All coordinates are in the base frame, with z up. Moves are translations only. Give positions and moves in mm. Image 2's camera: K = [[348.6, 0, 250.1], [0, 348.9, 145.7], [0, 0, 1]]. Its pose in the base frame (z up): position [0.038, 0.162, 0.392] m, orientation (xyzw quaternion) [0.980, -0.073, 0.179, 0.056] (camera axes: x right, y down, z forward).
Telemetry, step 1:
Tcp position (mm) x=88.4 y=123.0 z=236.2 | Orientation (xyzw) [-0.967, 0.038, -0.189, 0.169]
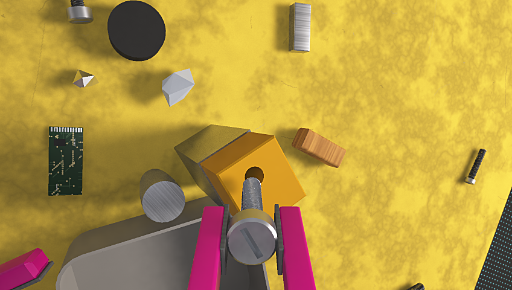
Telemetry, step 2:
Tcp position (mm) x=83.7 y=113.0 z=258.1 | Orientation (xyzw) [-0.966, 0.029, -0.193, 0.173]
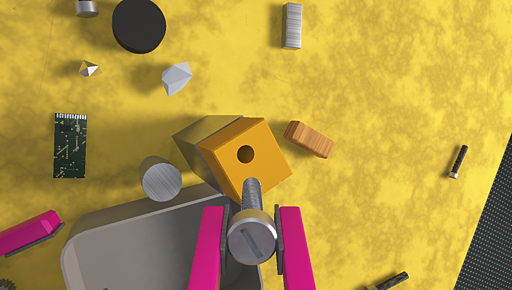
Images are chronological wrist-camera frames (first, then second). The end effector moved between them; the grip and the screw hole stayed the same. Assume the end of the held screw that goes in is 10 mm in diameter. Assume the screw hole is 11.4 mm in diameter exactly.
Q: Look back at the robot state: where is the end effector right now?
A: x=83.7 y=113.0 z=258.1
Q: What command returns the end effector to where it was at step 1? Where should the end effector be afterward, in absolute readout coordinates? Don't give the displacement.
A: x=88.4 y=123.0 z=236.2
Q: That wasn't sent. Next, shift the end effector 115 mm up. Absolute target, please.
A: x=83.7 y=113.0 z=373.1
